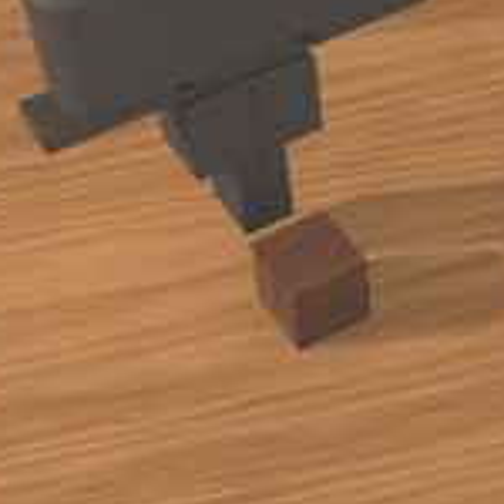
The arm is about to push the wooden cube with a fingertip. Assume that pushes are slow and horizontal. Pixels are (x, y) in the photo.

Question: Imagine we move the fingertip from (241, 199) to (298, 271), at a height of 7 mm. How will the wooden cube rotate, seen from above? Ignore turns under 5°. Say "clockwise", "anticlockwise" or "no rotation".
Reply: no rotation
